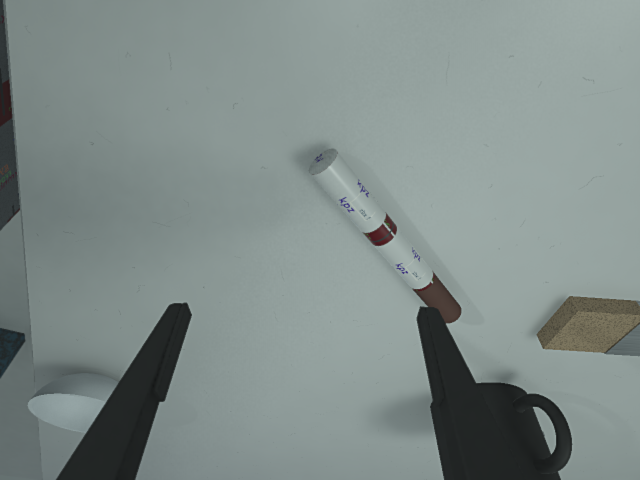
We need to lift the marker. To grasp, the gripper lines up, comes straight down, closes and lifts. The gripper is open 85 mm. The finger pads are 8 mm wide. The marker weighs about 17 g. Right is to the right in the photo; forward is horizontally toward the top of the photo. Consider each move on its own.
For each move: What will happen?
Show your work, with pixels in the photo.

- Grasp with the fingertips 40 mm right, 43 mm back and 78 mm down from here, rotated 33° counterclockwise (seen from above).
Open fingertips: (319, 271) and (447, 218)
Their height above the table: -6 mm
Way in: a finger hits the table at (449, 220).
Answer: A finger hits the table on the way in.

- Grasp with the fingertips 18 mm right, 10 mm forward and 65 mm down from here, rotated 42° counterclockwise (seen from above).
Open fingertips: (285, 230) and (424, 133)
Their height above the table: 7 mm
Way in: clear.
The fingers overlap it by 9 mm from their tips.
Width at the pads: 16 mm
Once gripped, the pads press on it about 5° from head-on.
Weight: about 17 g
Center of mass: (397, 250), 51 mm horizontally from the middle of where it's gripped
The pads can hold that.
Answer: It's held firmly, and lifts cleanly.

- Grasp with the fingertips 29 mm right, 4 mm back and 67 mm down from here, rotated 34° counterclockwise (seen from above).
Open fingertips: (298, 240) and (447, 168)
Their height above the table: 5 mm
Way in: clear.
The fingers overlap it by 11 mm from their tips.
Width at the pads: 15 mm
Once gripped, the pads press on it head-on.
Weight: about 17 g
Center of mass: (397, 250), 35 mm horizontally from the middle of where it's gripped
The pads can hold that.
Answer: It's held firmly, and lifts cleanly.

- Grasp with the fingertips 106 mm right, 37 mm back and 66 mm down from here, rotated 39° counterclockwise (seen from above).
Open fingertips: (430, 285) and (581, 221)
Their height above the table: 7 mm
Way in: a finger hits the marker at (434, 301).
Answer: A finger hits the marker on the way in.

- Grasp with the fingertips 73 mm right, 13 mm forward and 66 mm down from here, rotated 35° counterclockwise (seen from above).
Open fingertips: (383, 219) and (559, 134)
Their height above the table: 7 mm
Way in: a finger hits the marker at (380, 238).
Answer: A finger hits the marker on the way in.

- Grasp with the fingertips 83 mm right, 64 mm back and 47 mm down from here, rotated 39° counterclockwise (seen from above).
Open fingertips: (390, 336) and (529, 282)
Their height above the table: 25 mm
Way in: clear.
Between the pads: nothing. They close 9 mm short of it.
Answer: The fingers miss it, and close on air.

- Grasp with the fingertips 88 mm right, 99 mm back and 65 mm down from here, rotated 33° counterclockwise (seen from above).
Open fingertips: (385, 339) and (507, 301)
Their height above the table: 8 mm
Way in: clear.
Between the pads: nothing. They close 4 mm to the side of it.
Answer: The fingers miss it, and close on air.
